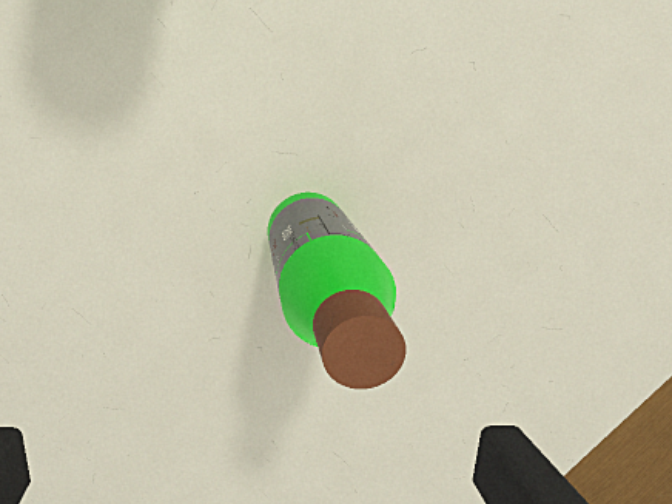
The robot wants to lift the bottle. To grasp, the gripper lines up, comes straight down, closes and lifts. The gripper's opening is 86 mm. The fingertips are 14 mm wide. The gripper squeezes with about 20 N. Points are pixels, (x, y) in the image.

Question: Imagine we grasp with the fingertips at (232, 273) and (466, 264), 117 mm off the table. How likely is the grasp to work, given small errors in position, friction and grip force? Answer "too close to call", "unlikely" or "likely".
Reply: unlikely
